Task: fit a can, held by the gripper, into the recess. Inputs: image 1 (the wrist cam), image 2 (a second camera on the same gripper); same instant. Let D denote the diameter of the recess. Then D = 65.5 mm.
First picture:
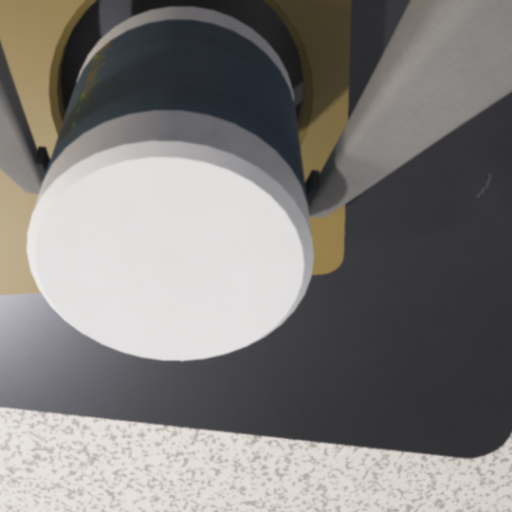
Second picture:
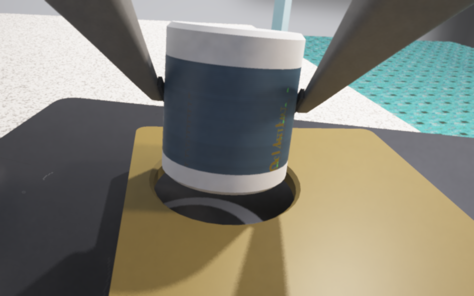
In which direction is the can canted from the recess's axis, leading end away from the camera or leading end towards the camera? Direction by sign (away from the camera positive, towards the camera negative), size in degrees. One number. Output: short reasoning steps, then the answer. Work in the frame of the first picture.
Leading end at (184, 111)
50 mm back along its center line: (172, 231)
If it were straight, that would be at (177, 203)
The difference has a component of 30.1 px away from the camera
At about 4.29 px/mm, that's 30.1 / 4.29 = 7.0 mm
Its rear end leans asin(7.0 / 50) = 8° that way, so its leading end points towards the camera
Answer: -8

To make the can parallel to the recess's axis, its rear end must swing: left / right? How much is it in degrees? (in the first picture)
0°

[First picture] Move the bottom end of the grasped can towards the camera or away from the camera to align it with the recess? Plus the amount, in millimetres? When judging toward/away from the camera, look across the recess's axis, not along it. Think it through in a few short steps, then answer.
The first picture: leading end at (184, 111), recess at (180, 103)
The second picture: leading end at (224, 169), recess at (225, 177)
Let g be the gap along the axis, d the offset away from the first picture's camera, and s the offset to the right in the first picture
s ≈ 1.1 mm
In the first picture it looks 1.8 mm out along the axis: 0.35 g + 0.94 d - 0.01 s = 1.8
In the second picture it looks 3.5 mm out along the axis: 0.85 g + 0.52 d = 3.5
Solving: g = 3.8 mm, d = 0.5 mm
Answer: Towards, 0.5 mm

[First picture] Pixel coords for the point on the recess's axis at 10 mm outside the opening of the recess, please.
(179, 118)

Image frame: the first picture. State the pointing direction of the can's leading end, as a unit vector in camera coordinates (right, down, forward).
[0.04, -0.68, 0.74]

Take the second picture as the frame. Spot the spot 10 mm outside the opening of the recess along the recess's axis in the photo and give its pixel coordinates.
(227, 158)

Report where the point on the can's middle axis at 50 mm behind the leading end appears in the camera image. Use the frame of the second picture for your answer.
(234, 58)

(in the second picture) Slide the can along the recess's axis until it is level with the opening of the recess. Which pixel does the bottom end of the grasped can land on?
(223, 176)

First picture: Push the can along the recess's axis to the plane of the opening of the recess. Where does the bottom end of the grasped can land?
(184, 105)
